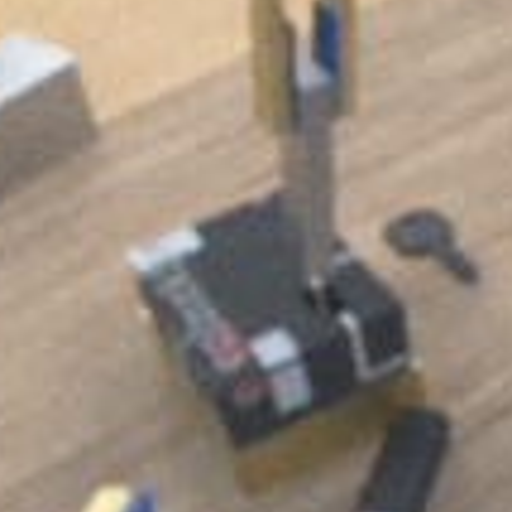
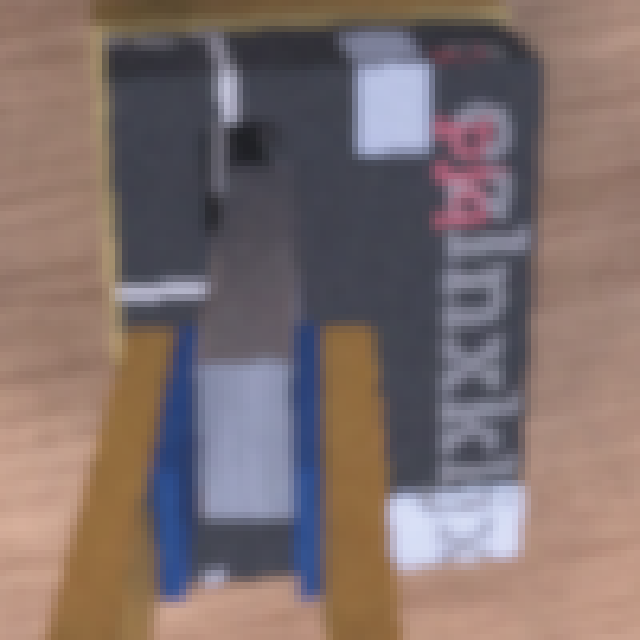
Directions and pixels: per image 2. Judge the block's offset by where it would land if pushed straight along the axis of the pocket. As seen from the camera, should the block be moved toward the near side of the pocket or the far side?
near
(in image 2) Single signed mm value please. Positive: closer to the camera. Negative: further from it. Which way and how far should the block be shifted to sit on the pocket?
1
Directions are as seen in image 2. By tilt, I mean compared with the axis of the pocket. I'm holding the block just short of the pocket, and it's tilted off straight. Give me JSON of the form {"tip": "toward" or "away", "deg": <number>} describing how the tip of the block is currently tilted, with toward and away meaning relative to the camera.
{"tip": "away", "deg": 4}
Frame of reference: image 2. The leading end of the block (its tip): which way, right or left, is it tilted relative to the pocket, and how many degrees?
Right, 7°
